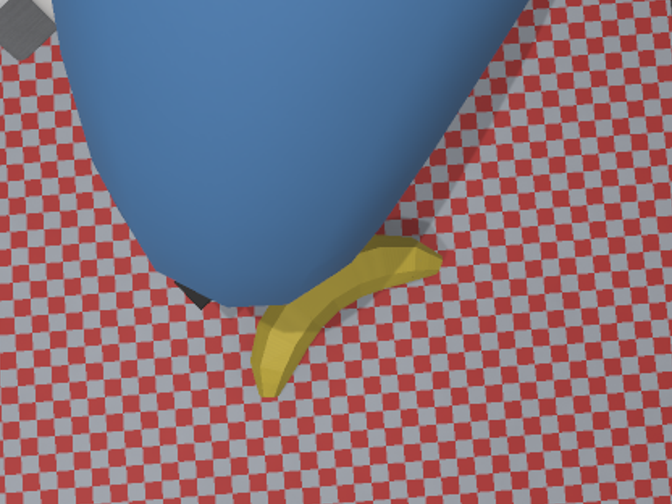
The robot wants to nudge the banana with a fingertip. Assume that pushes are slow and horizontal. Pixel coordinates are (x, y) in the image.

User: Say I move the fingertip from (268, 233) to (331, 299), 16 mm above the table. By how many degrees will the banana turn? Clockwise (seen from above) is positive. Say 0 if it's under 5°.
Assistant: 0
